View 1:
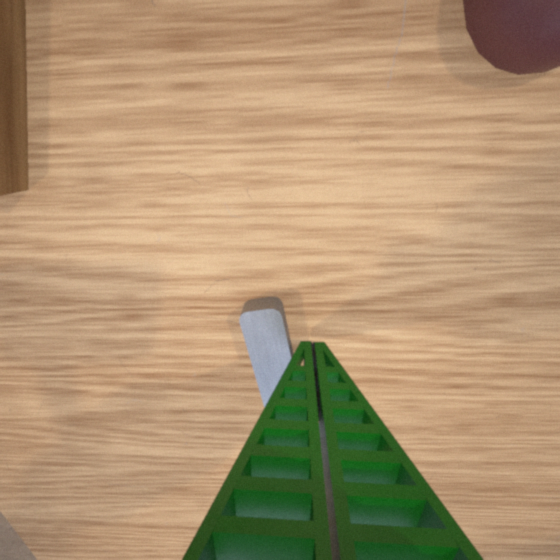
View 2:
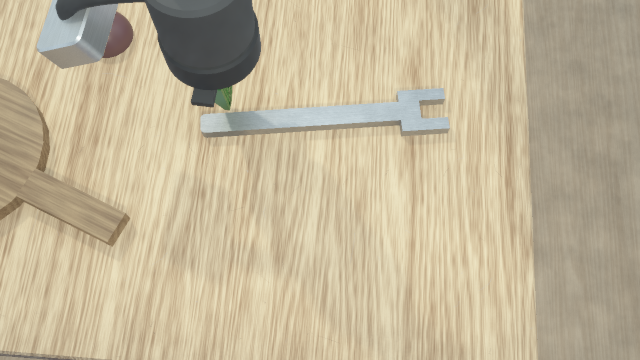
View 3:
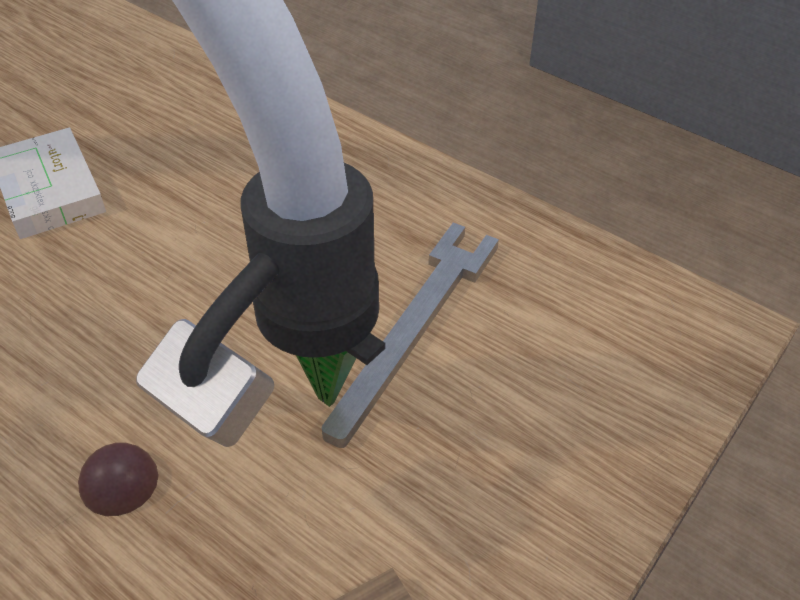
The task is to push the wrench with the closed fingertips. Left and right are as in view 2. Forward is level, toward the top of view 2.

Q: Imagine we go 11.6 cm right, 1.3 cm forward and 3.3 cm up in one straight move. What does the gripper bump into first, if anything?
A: Nothing
